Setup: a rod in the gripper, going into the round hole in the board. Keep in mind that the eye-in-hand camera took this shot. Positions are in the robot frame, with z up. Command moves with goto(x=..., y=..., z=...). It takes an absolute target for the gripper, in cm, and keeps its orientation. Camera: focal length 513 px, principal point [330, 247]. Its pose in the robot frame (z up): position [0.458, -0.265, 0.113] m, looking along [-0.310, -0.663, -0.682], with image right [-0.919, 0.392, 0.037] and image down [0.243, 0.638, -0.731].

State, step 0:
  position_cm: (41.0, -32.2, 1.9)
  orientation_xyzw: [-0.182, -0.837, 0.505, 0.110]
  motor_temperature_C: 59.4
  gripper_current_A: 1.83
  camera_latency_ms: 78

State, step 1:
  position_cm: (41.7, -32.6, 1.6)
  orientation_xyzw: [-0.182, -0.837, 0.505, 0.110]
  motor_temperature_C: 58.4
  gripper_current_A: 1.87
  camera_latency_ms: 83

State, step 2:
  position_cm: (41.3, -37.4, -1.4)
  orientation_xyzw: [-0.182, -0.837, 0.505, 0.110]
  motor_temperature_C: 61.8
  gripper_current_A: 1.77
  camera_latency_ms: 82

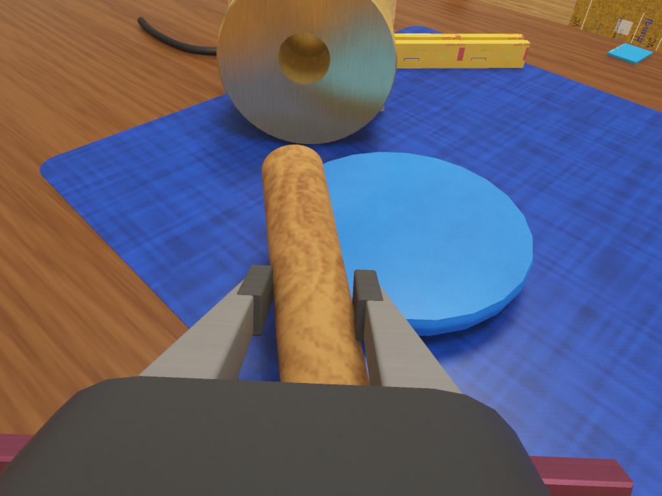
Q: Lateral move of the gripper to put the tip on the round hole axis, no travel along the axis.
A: goto(x=41.3, y=-37.4, z=-0.3)
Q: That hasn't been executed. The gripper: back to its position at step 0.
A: goto(x=41.0, y=-32.2, z=1.9)
